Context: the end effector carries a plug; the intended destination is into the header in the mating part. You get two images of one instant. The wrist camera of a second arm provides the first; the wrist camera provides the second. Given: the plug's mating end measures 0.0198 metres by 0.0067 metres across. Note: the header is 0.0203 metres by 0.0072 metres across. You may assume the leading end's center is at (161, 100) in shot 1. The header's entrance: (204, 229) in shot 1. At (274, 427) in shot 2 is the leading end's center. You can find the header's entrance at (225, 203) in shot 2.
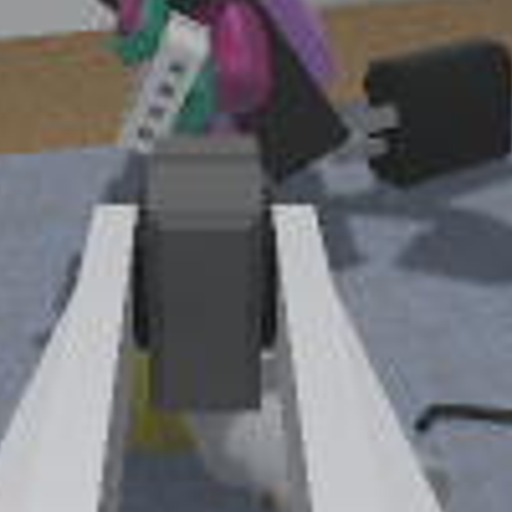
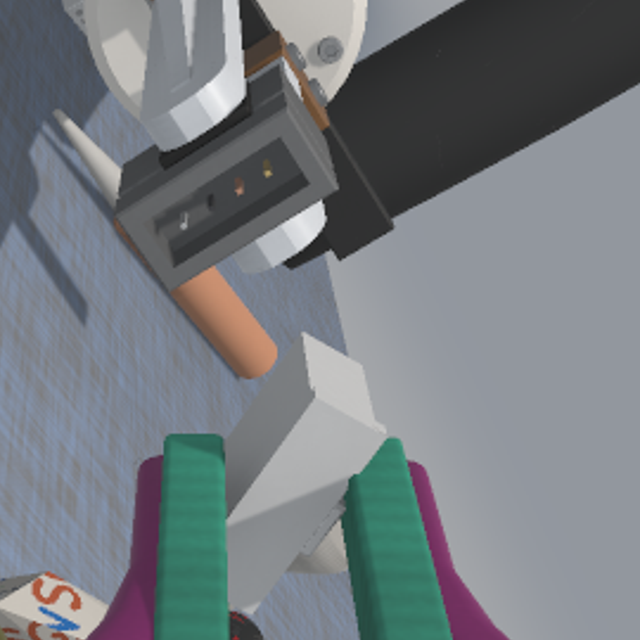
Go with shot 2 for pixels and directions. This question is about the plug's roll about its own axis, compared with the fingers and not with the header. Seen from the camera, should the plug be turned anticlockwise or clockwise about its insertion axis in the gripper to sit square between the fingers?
Anticlockwise
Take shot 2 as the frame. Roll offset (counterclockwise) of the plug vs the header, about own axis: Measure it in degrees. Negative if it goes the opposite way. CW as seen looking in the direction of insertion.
25.8
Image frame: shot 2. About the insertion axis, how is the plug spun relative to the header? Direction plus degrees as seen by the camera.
CCW 25.8°
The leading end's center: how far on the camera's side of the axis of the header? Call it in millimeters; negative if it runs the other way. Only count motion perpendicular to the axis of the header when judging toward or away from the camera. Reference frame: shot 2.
-6.0
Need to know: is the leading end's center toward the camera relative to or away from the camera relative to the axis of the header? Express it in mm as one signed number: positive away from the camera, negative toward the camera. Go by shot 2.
6.0
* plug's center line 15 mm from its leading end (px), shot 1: (164, 73)
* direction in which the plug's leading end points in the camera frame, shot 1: [0.00, 0.20, -0.98]
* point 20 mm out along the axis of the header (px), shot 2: (227, 261)
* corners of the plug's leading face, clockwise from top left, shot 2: (301, 329), (361, 363), (248, 518), (191, 487)
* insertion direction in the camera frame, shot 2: [0.03, -0.47, 0.88]
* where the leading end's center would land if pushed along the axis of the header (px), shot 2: (257, 247)
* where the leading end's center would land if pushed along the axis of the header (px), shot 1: (148, 227)
